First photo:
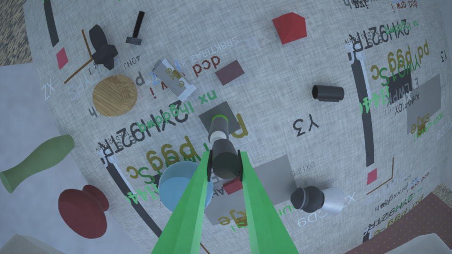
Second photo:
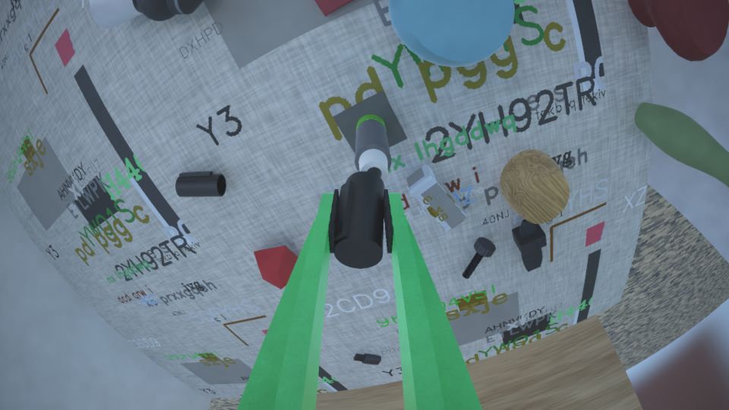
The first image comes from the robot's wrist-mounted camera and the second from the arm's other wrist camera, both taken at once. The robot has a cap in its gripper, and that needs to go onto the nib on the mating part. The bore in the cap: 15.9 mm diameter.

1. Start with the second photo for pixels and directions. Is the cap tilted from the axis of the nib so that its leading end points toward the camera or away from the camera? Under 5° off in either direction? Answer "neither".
toward

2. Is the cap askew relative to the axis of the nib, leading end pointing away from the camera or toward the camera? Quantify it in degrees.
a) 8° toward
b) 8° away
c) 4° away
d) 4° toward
a

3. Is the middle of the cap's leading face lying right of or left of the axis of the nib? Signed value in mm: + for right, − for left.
-4.5

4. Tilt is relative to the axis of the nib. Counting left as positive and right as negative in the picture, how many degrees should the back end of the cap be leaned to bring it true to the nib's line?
-4°

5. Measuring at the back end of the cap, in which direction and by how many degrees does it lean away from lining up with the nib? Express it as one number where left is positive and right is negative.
+4°
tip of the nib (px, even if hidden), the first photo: (217, 148)
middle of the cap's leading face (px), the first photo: (223, 149)
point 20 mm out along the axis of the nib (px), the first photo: (216, 159)
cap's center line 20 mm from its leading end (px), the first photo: (224, 156)
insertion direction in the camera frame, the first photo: [0.00, -0.29, 0.96]
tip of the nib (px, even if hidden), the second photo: (374, 183)
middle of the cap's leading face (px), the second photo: (364, 186)
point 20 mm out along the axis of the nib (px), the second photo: (376, 207)
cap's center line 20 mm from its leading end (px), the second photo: (361, 217)
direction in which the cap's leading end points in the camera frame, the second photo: [0.07, -0.66, 0.75]
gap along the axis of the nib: 2.8 mm
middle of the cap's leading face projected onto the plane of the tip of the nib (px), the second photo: (364, 183)
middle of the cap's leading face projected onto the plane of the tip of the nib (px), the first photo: (223, 147)

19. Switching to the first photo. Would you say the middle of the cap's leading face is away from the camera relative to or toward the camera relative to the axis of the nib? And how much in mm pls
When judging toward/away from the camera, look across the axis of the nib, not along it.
toward, 0.6 mm

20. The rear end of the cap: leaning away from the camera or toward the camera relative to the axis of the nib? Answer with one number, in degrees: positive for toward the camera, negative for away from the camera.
9
